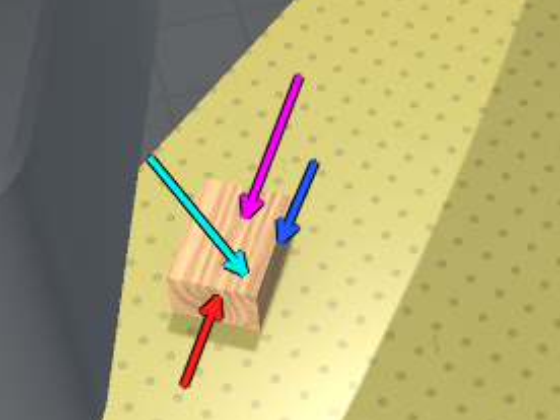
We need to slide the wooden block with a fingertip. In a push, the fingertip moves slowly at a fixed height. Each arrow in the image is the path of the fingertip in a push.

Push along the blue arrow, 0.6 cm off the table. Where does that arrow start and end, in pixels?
From [314, 163] to [281, 239]

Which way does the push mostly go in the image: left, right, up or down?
down

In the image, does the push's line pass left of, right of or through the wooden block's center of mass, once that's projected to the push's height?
Right of it

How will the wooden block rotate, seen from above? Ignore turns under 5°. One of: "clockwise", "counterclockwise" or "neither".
clockwise
